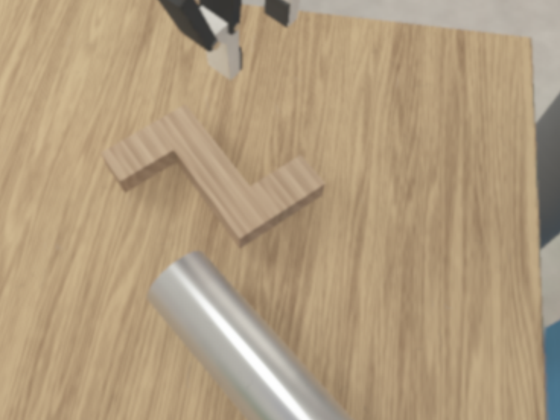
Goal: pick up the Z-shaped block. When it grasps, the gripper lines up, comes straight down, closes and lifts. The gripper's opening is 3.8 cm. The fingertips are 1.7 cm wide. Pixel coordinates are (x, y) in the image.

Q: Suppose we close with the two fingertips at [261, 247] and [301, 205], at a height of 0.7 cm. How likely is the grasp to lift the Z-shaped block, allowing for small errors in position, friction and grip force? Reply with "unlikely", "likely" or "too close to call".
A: unlikely
